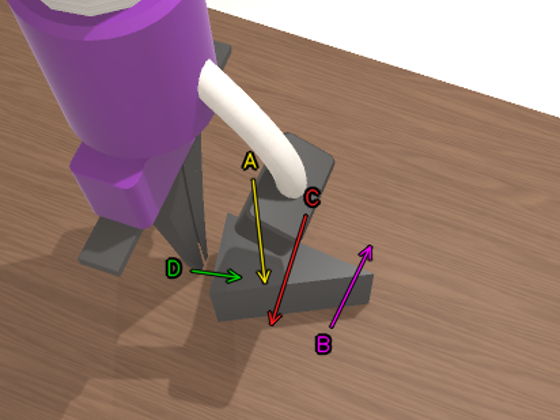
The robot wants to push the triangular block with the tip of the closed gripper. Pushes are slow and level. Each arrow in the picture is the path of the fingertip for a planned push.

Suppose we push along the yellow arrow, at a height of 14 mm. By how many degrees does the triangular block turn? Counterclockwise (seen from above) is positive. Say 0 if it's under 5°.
26
